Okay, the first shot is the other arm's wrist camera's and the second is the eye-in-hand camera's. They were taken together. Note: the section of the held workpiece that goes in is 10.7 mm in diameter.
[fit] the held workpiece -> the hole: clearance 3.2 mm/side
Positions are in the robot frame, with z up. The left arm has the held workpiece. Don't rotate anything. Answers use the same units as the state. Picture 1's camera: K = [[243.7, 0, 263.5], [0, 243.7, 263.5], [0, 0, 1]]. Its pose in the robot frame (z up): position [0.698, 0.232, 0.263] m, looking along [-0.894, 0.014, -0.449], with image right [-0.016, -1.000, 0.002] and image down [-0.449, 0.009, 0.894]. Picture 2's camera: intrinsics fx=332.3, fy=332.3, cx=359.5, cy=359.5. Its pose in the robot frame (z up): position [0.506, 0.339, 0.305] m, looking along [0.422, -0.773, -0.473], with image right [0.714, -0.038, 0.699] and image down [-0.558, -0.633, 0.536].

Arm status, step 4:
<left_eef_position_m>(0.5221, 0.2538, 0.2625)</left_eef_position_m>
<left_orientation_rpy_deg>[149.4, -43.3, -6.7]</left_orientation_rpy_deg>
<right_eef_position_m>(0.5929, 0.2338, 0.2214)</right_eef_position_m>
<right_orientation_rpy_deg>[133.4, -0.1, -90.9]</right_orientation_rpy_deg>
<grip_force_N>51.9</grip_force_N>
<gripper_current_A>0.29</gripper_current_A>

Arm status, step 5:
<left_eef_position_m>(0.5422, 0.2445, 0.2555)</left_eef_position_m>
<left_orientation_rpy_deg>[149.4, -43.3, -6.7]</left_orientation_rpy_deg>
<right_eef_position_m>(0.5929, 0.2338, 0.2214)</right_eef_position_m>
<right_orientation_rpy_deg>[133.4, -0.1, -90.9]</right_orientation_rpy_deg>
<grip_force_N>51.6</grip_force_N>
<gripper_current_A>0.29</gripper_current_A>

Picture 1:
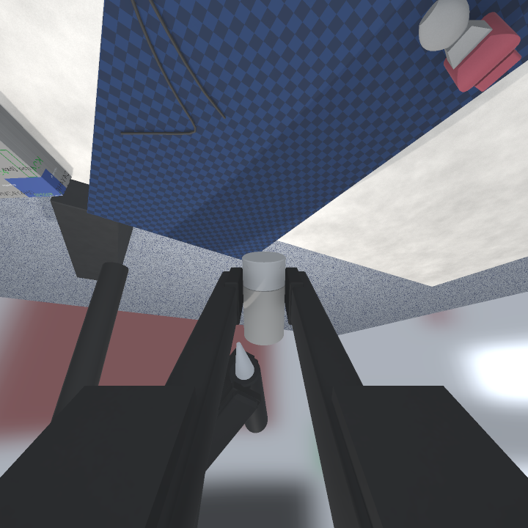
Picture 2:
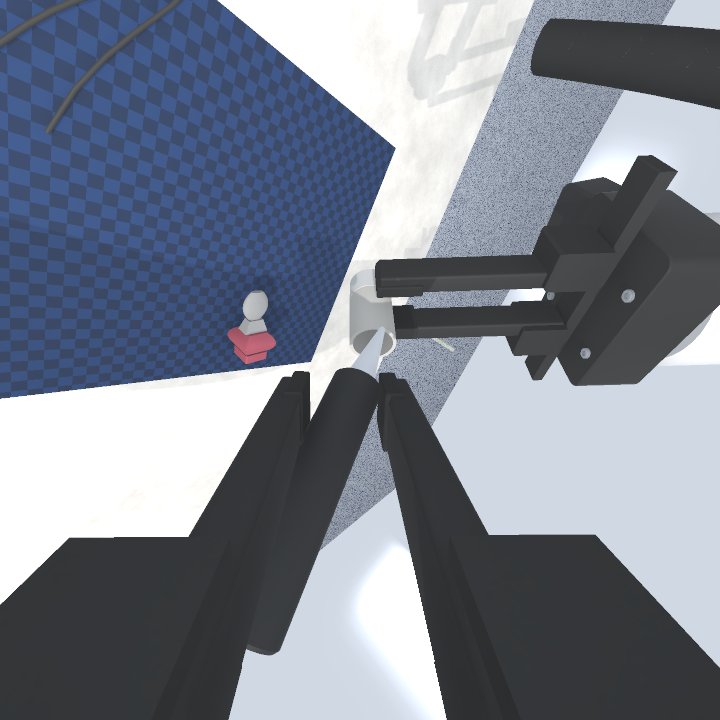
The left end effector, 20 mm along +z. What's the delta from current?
(0.0000, 0.0000, 0.0200)
